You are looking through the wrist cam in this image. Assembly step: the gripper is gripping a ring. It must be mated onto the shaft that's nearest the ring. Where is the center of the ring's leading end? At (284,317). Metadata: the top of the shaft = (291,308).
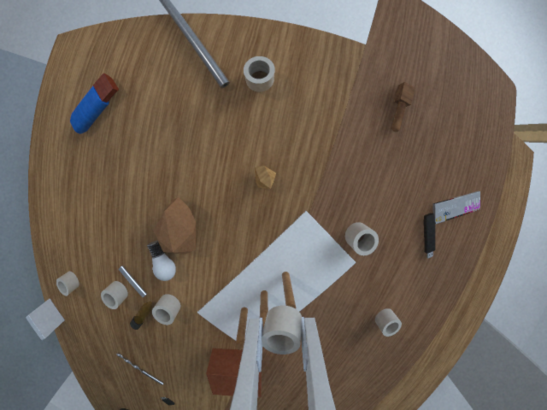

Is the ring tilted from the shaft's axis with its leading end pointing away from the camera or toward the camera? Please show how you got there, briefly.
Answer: Leading end at (284,317)
20 mm back along its center line: (280,341)
If it were straight, that would be at (286,339)
The difference has a component of 2.3 px away from the camera
At about 1.22 px/mm, that's 2.3 / 1.22 = 1.9 mm
Its rear end leans asin(1.9 / 20) = 5° that way, so its leading end points toward the camera
Answer: toward

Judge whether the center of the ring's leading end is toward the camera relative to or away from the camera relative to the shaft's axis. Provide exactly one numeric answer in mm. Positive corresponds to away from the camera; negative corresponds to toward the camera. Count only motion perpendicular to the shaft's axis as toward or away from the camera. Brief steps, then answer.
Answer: Leading end at (284,317), shaft at (291,308)
Gap along the axis ≈ 12.0 mm
Pushed straight on, it lands at (283,307)
Its miss has a component of 2.2 px toward the camera
Scale that way ≈ 1.16 px/mm
Offset = 2.2 / 1.16 = 1.9 mm
Answer: -1.9

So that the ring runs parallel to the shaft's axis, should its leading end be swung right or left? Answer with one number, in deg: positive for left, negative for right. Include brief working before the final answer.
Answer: Leading end at (284,317)
20 mm back along its center line: (280,341)
If it were straight, that would be at (286,339)
The difference has a component of 6.5 px left
At about 1.79 px/mm, that's 6.5 / 1.79 = 3.6 mm
Its rear end leans asin(3.6 / 20) = 10° that way, so its leading end points right
Answer: +10

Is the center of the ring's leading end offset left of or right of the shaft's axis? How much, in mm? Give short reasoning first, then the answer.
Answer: Leading end at (284,317), shaft at (291,308)
Gap along the axis ≈ 12.0 mm
Pushed straight on, it lands at (283,307)
Its miss has a component of 7.8 px left
Scale that way ≈ 1.49 px/mm
Offset = 7.8 / 1.49 = 5.2 mm
Answer: left, 5.2 mm
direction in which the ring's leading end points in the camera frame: [0.13, -0.31, 0.94]
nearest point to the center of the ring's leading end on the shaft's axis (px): (292,318)
